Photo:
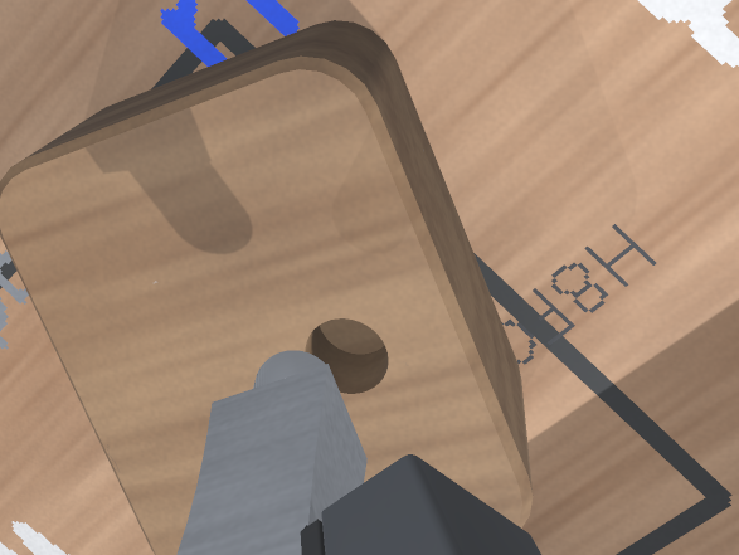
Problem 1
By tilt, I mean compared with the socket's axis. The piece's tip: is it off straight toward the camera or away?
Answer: Away, by 9°.
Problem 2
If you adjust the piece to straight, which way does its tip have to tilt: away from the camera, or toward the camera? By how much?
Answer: Toward the camera, 9 degrees
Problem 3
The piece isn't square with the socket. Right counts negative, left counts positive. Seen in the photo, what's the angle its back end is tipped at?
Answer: -5°
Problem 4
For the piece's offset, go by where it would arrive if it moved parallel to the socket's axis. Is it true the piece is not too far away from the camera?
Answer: Yes
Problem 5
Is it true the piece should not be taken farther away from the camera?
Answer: No
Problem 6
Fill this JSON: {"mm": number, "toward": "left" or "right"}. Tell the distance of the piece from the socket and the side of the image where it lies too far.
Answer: {"mm": 5, "toward": "left"}
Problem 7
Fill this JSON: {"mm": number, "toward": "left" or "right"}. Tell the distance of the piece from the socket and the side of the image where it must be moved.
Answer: {"mm": 5, "toward": "right"}
